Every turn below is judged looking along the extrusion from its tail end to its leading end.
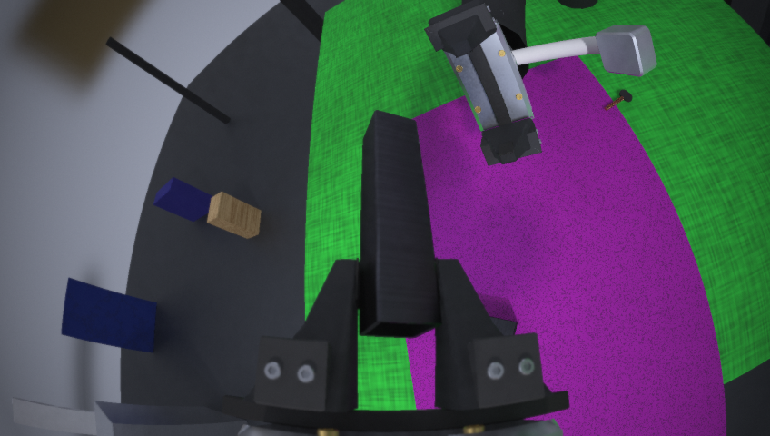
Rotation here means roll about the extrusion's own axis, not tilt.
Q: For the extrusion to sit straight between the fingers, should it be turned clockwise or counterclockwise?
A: counterclockwise
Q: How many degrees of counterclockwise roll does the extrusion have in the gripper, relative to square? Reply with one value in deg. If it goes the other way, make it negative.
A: -19
